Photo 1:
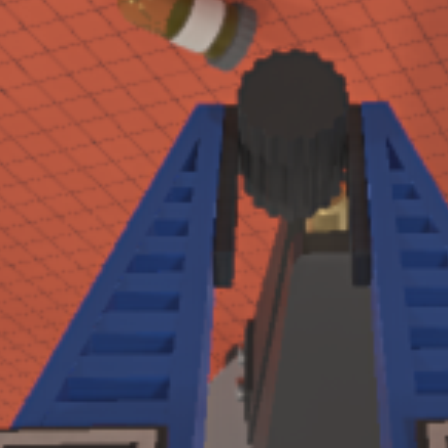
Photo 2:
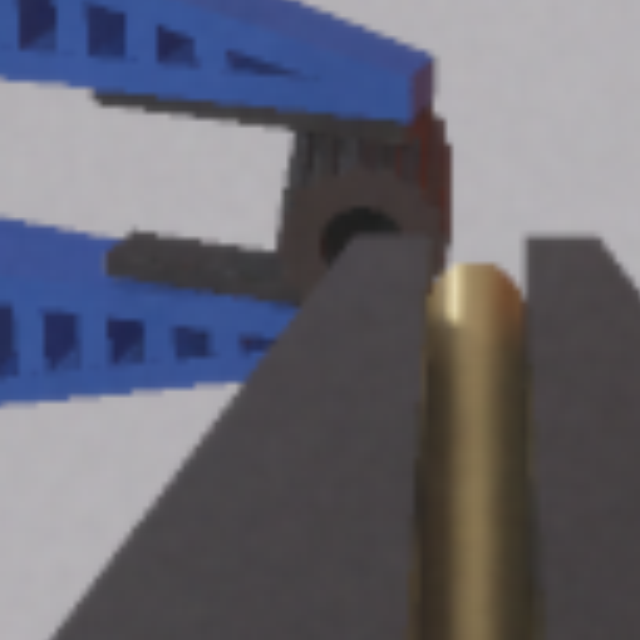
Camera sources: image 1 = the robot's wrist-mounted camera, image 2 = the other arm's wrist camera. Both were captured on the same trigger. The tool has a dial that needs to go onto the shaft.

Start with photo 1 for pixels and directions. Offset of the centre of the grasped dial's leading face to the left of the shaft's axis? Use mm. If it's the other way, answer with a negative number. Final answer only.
5
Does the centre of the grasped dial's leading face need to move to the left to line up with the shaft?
no
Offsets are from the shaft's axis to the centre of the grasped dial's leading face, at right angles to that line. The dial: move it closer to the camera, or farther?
Farther
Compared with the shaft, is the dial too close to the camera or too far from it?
Too close
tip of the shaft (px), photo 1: [327, 193]
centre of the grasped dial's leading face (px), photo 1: [292, 175]
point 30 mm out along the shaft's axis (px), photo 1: [332, 79]
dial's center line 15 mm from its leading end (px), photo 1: [292, 113]
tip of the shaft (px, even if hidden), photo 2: [476, 298]
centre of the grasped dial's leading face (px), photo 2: [362, 246]
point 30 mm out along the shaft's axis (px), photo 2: [477, 140]
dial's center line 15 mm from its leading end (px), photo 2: [370, 173]
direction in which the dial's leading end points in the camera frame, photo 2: [0.00, 0.43, -0.90]
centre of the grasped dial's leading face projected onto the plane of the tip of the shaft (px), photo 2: [350, 365]
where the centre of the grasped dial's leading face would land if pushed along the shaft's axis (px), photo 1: [292, 248]
